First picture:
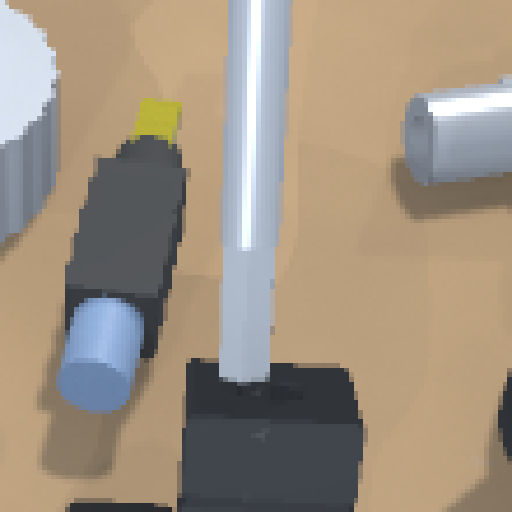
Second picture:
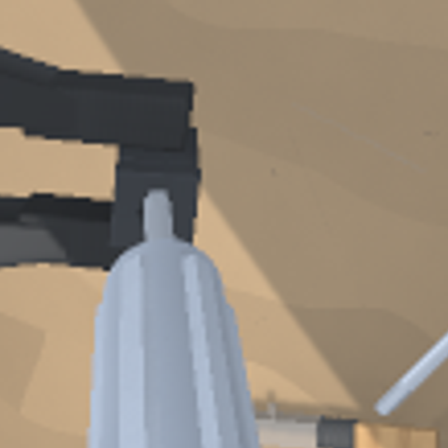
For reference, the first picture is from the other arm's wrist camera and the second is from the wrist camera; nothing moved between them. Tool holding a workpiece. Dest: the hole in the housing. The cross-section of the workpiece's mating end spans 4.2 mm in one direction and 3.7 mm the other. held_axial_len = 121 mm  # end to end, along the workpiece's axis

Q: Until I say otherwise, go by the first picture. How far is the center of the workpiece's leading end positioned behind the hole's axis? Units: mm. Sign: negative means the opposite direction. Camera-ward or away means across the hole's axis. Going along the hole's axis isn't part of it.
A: 0.0

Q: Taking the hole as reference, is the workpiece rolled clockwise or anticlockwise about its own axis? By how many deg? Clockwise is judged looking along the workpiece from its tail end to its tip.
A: Can't tell exactly from this view: probably between 18.0 deg clockwise and 18.0 deg anticlockwise. A closer look or another angle would help.

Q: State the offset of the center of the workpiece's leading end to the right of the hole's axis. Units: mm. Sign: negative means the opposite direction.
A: -2.2

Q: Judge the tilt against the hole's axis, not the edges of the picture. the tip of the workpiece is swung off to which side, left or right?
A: right

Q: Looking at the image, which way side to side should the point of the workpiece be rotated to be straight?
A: Left
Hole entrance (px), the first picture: (272, 390)
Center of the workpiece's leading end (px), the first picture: (244, 375)
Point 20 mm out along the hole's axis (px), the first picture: (298, 115)
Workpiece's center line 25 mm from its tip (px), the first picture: (259, 22)
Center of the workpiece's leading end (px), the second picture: (157, 202)
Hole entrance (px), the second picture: (154, 213)
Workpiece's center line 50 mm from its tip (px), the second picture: (164, 311)
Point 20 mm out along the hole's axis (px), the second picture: (154, 257)
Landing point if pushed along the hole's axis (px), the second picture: (157, 200)
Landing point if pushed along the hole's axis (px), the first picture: (243, 387)

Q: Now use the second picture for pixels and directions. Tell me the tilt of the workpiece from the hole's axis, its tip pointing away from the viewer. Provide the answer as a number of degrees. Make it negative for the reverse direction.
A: +2.2
